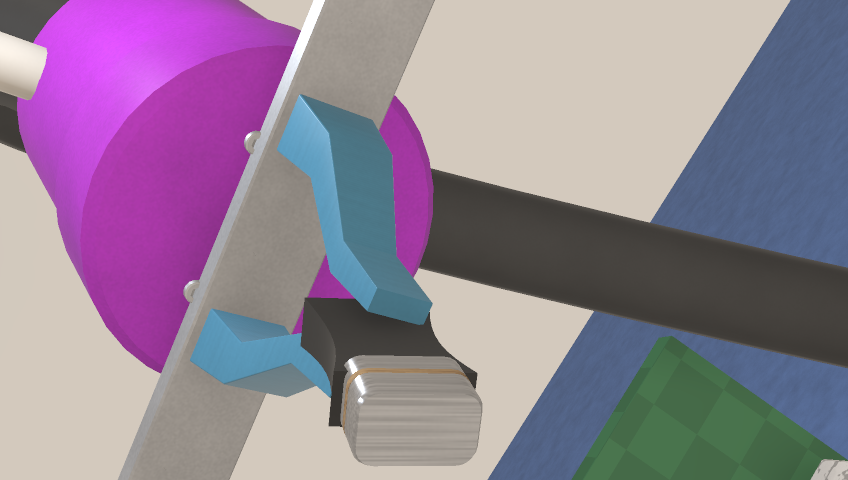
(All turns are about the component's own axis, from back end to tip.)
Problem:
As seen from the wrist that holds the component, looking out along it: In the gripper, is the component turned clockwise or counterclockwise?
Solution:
clockwise
